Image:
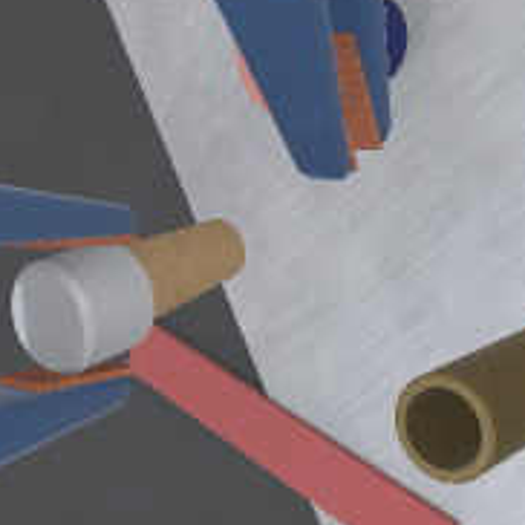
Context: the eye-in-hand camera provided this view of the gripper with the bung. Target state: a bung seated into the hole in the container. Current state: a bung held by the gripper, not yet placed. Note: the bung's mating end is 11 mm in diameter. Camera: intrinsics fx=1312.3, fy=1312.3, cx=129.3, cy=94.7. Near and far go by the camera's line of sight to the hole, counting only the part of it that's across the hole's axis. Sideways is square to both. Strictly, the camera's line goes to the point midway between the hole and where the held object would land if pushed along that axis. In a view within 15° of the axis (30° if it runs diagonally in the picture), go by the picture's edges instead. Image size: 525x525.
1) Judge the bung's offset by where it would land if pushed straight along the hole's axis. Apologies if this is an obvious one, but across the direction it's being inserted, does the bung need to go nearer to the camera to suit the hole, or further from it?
nearer
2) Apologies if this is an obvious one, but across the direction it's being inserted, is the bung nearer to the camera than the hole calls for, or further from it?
further
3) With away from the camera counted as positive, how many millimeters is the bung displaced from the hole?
22.4 mm
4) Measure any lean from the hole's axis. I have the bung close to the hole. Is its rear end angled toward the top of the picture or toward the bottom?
Bottom
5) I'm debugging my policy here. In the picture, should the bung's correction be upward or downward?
Downward
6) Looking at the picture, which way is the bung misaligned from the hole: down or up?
Up
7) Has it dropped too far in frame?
No
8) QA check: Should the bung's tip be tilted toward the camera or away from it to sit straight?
The tip should be tilted 5° away from the camera.
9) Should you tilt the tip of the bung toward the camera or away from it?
away
